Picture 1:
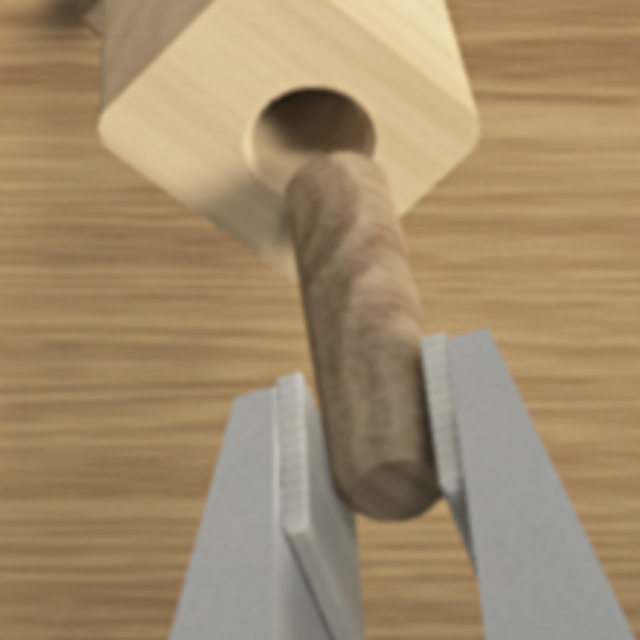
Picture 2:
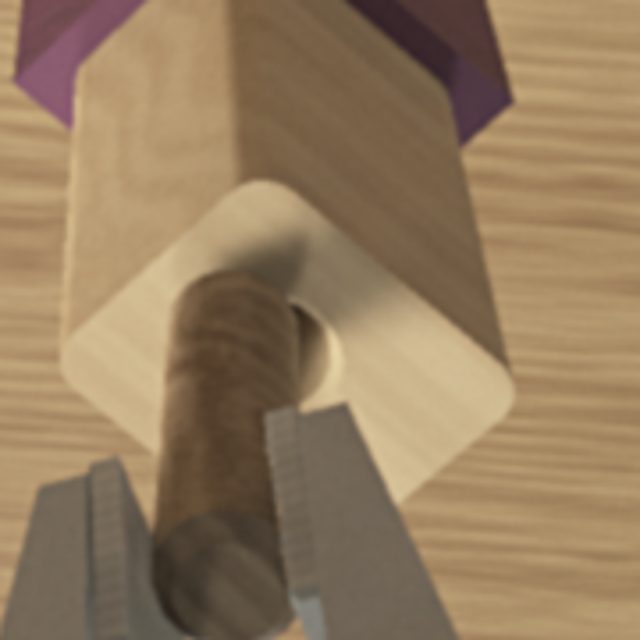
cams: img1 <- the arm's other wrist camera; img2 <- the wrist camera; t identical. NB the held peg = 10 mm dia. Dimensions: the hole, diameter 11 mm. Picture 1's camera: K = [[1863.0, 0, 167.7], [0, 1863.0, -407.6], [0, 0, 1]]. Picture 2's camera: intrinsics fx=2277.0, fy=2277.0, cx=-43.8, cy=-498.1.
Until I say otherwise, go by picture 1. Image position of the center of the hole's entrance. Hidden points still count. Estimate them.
(309, 142)
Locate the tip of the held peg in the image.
(335, 182)
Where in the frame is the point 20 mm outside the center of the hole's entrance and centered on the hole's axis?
(331, 288)
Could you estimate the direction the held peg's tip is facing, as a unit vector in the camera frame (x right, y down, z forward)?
[-0.06, -0.44, 0.90]
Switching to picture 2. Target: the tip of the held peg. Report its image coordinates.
(232, 319)
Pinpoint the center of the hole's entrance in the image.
(262, 361)
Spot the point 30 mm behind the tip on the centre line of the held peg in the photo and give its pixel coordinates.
(228, 561)
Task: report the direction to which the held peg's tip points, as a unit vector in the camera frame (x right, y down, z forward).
[0.13, -0.18, 0.98]
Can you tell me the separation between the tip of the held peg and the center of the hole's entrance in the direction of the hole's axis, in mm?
0.6 mm
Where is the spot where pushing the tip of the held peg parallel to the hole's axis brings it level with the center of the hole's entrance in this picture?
(232, 315)
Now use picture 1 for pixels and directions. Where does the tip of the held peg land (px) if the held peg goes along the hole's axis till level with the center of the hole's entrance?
(335, 178)
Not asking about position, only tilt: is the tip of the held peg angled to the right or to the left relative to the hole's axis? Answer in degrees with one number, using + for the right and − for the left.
-2
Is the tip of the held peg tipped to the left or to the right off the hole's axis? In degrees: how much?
left, 2°
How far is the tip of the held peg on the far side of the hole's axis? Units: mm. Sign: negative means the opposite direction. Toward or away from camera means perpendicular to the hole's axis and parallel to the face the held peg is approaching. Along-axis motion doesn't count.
4.5
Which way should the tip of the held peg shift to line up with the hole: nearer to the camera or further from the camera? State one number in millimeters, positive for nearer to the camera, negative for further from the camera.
4.5
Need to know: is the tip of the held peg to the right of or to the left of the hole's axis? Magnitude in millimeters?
right, 1.8 mm
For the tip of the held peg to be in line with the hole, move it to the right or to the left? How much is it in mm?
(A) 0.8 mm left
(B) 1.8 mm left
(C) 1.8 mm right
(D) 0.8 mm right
B
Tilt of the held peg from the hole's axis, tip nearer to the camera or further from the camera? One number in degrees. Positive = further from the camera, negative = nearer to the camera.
-7
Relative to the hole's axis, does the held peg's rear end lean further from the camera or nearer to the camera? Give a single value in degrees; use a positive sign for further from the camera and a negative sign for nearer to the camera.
7
